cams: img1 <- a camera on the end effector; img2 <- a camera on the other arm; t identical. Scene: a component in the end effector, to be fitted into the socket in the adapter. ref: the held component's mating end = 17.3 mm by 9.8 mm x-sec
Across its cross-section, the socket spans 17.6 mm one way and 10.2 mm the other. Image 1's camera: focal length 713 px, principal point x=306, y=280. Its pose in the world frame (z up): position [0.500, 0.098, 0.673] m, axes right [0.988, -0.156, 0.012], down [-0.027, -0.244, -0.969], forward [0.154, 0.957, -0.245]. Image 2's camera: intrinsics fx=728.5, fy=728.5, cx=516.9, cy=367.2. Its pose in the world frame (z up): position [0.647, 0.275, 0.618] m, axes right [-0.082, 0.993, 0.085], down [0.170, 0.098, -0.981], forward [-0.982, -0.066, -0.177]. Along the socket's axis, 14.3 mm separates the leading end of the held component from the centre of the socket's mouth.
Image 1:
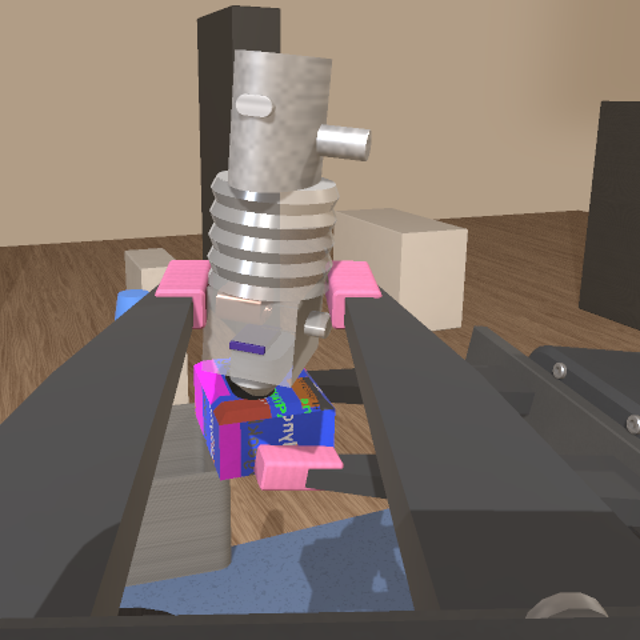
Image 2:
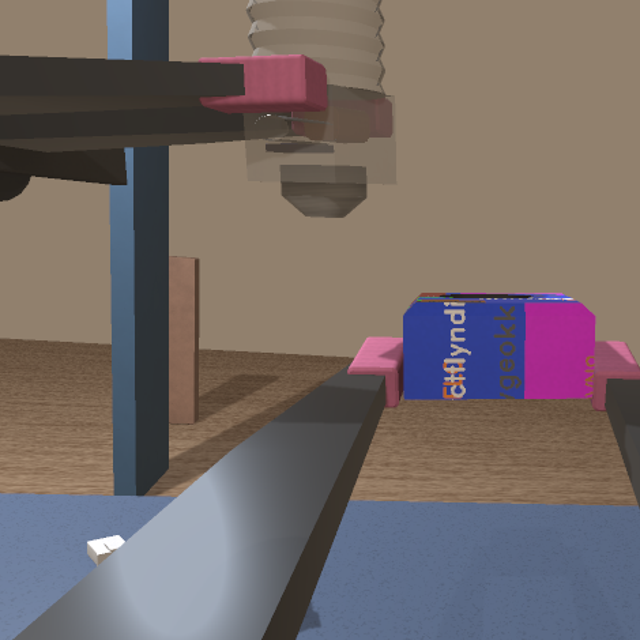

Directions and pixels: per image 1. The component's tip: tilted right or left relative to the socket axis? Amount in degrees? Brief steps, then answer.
Tip at x=260, y=387
50 mm back along its center line: x=280, y=126
If it were straight, that would be at x=261, y=125
The difference has a component of 19.5 px right
At about 5.78 px/mm, that's 19.5 / 5.78 = 3.4 mm
Its tail end leans asin(3.4 / 50) = 4° that way, so its tip points left
So: 4 deg left
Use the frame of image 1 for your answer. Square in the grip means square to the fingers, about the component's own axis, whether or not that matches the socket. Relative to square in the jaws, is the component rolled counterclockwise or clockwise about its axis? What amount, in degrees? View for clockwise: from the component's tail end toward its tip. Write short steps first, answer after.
Across its tip, its midline runs from x=249, y=385 to x=272, y=389
Square in the fingers, that would run from x=249, y=386 to x=272, y=387
So it's rolled about 17° clockwise
So: 17 deg clockwise
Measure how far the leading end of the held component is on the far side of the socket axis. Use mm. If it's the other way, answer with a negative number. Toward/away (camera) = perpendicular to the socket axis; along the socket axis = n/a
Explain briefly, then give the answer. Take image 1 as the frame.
Image 1: tip at x=260, y=387, socket at x=249, y=382
Image 2: tip at x=324, y=216, socket at x=486, y=296
Let g be the gap along the axis, d the offset away from image 1's camera, and s the offset to the right in image 1
s ≈ 2.5 mm
In image 1 it looks -0.9 mm out along the axis: 0.89 g + 0.45 d = -0.9
In image 2 it looks -30.2 mm across the axis (right is positive): 0.98 d - 0.21 s = -30.2
Solving: g = 14.3 mm, d = -30.3 mm
So: -30.3
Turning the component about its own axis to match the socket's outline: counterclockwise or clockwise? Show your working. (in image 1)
Across its tip, its midline runs from x=249, y=385 to x=272, y=389
Matched to the socket, that would run from x=249, y=387 to x=272, y=386
So it's rolled about 33° clockwise
So: counterclockwise
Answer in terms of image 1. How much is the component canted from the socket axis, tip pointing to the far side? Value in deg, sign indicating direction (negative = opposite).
-1
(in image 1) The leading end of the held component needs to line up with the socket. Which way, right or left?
left
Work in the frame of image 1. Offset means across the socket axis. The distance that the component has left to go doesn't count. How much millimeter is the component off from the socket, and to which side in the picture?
2.5 mm to the right
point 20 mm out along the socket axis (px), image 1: x=249, y=305
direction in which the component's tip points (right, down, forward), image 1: [-0.09, 0.95, 0.29]
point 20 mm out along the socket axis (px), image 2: x=487, y=186
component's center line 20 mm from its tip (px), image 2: x=320, y=103
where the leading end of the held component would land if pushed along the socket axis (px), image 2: x=327, y=293
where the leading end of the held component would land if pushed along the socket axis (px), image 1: x=260, y=451
